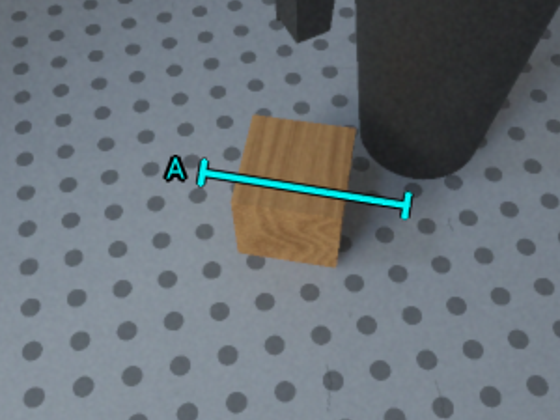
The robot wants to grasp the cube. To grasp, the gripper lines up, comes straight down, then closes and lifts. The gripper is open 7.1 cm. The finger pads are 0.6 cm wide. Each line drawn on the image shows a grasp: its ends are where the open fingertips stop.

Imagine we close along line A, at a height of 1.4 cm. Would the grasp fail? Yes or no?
No
